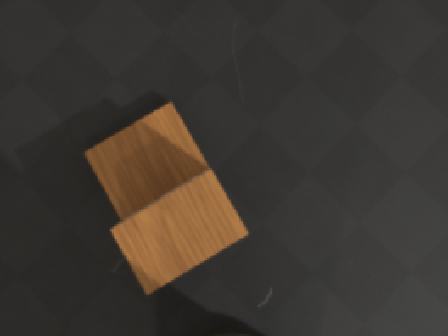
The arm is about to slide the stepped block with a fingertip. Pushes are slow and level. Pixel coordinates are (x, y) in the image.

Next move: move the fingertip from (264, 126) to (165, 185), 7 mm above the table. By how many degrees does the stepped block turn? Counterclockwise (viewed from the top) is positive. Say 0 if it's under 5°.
21
